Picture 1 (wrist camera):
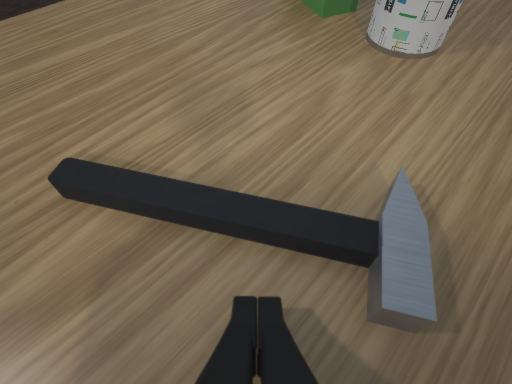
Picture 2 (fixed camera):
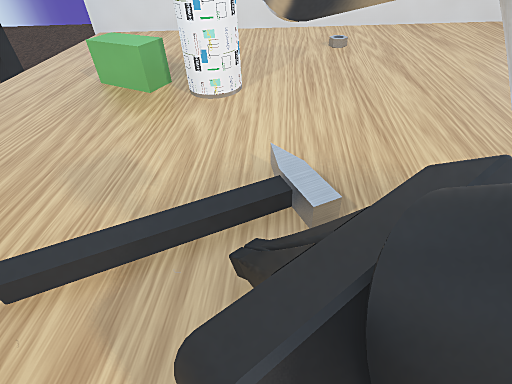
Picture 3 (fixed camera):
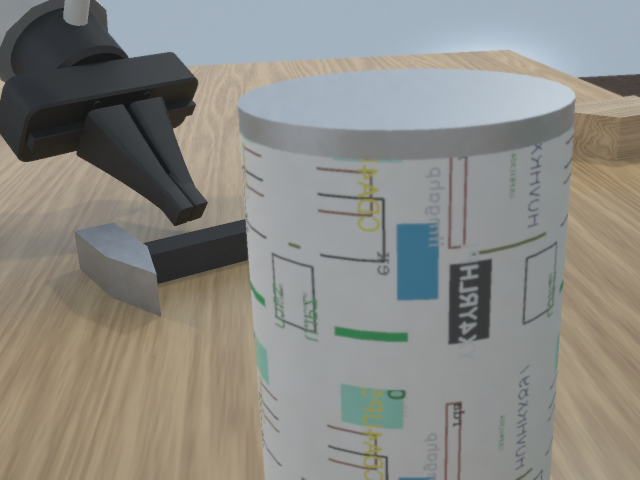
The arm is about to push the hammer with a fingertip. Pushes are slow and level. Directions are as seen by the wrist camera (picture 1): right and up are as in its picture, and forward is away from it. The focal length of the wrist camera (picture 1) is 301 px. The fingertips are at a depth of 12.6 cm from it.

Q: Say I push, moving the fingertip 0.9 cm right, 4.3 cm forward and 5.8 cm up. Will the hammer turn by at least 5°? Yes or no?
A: Yes
